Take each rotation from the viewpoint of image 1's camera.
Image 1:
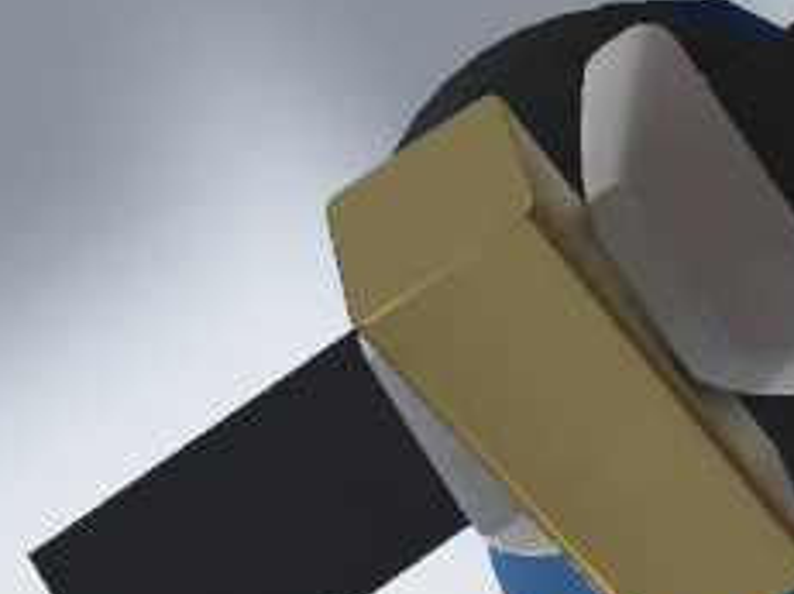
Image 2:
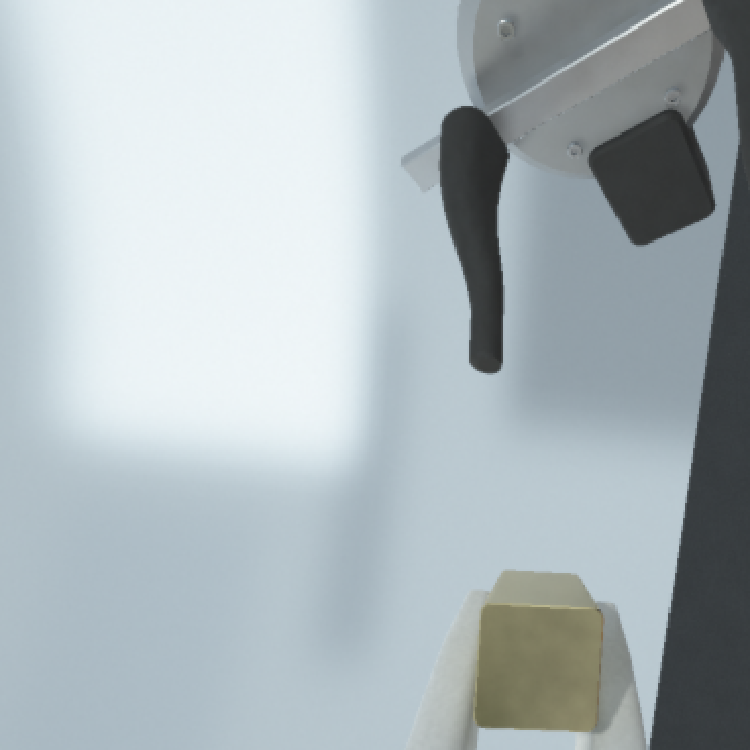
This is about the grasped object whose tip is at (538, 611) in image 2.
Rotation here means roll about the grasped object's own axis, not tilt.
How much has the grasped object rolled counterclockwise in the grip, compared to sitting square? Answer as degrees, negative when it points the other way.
-2
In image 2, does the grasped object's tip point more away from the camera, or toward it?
Away
